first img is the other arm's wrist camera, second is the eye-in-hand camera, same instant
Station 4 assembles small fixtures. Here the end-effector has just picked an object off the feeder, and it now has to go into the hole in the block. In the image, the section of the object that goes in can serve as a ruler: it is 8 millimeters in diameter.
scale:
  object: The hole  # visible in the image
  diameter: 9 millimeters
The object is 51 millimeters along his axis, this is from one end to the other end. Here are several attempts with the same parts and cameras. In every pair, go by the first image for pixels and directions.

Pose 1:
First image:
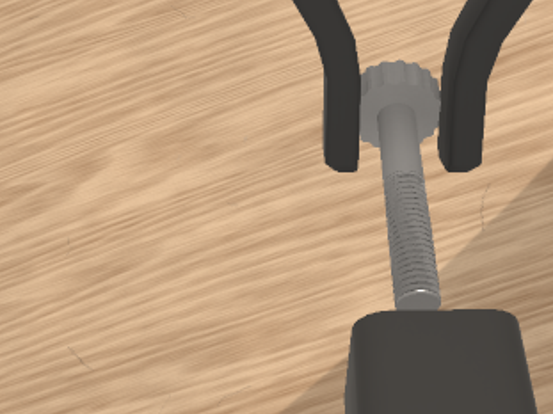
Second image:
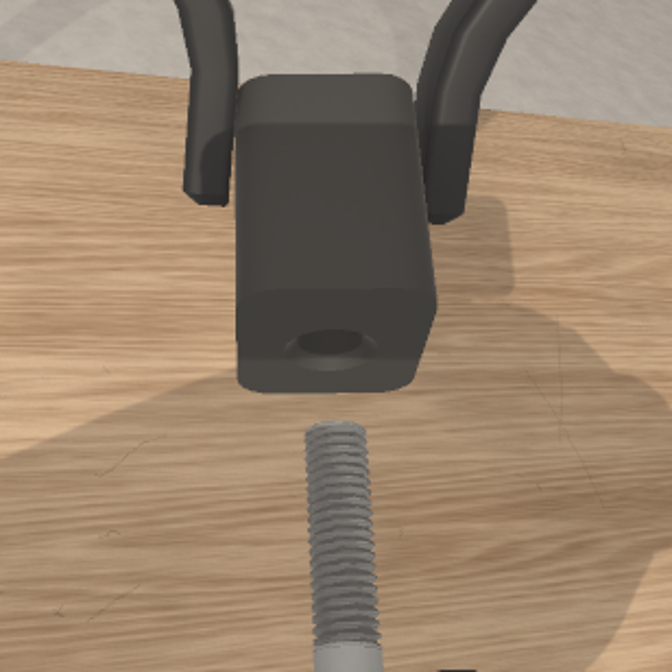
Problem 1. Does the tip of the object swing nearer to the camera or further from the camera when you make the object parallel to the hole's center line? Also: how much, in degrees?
0°
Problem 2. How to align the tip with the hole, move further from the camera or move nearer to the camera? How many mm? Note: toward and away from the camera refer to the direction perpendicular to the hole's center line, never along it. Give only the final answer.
0.0 mm
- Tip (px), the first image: (418, 305)
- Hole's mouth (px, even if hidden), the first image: (425, 367)
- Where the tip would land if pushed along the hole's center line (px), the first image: (425, 367)

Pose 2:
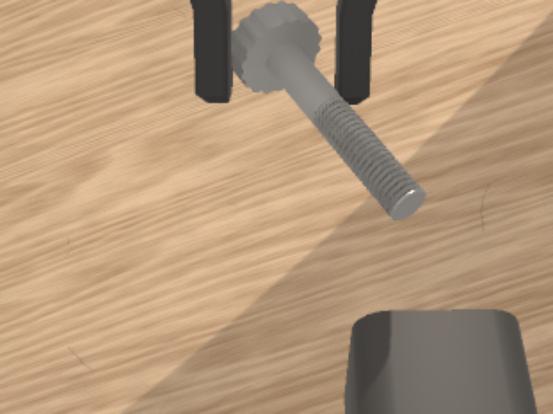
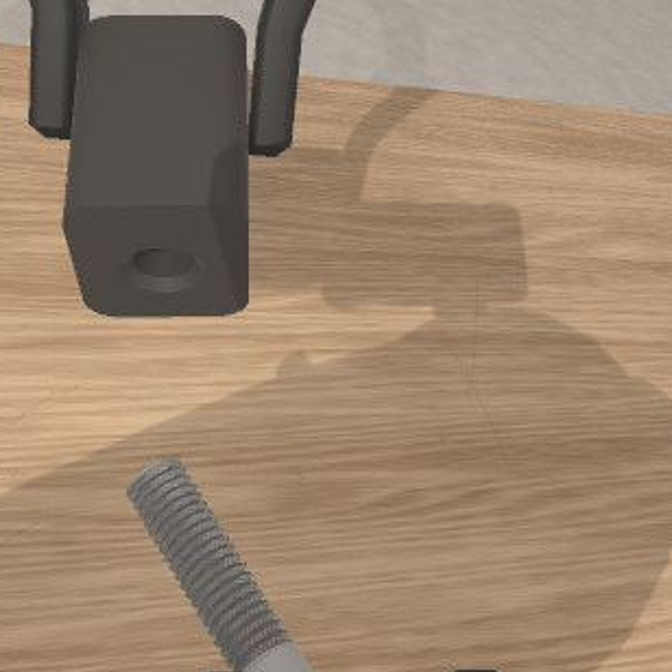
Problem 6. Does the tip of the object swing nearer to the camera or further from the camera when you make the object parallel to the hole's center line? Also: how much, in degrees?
Nearer, 10°
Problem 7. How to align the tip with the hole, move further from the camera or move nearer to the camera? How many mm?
Further, 1.8 mm
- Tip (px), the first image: (409, 206)
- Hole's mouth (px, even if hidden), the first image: (425, 367)
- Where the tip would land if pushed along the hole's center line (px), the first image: (427, 361)
